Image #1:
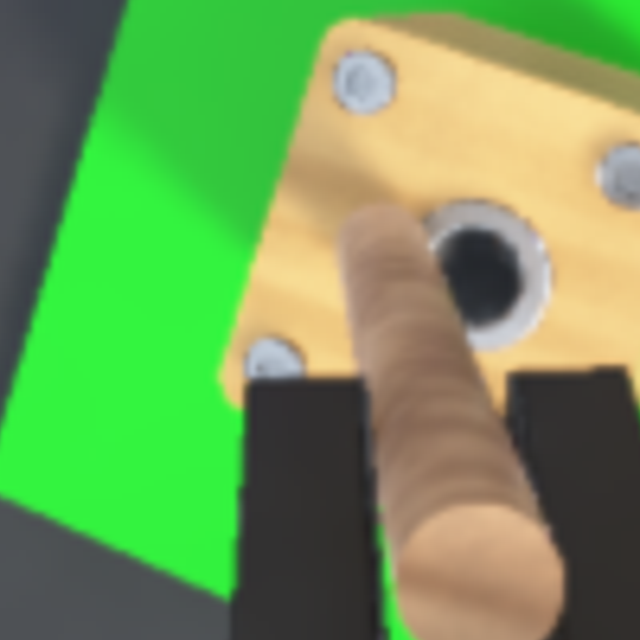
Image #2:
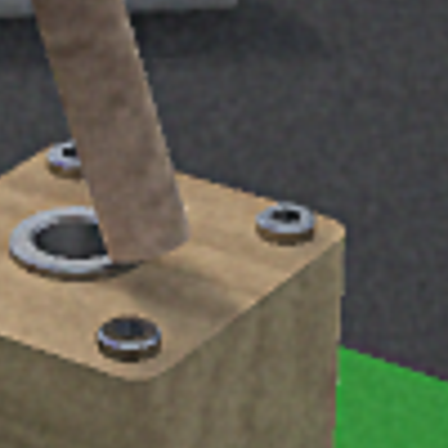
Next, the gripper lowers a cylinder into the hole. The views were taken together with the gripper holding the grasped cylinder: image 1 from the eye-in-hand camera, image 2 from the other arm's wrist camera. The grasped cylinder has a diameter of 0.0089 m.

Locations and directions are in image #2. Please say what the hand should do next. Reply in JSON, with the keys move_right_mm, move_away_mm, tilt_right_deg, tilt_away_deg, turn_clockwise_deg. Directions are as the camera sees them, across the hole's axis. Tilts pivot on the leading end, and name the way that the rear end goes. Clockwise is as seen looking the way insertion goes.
{"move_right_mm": -7.6, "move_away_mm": 4.7, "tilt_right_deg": 17, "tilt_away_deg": -9, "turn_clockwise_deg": 0}
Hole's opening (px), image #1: (473, 277)
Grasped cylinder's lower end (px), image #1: (381, 248)
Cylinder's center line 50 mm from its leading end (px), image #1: (429, 413)
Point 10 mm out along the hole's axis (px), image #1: (450, 294)
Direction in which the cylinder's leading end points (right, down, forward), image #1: [0.01, -0.07, 1.00]
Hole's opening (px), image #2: (77, 236)
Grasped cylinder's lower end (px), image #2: (150, 244)
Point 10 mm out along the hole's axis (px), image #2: (77, 151)
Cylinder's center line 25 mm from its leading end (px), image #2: (82, 20)
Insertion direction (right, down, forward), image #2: [0.03, 0.90, 0.44]
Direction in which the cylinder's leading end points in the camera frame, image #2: [0.30, 0.92, 0.25]
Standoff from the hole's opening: 1.6 mm
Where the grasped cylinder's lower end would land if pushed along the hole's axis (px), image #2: (149, 258)
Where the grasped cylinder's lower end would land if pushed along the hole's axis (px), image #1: (385, 246)
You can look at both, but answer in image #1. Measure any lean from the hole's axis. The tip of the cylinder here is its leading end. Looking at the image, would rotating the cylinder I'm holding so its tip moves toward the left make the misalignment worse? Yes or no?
Yes
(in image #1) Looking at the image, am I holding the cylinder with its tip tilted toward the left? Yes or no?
Yes
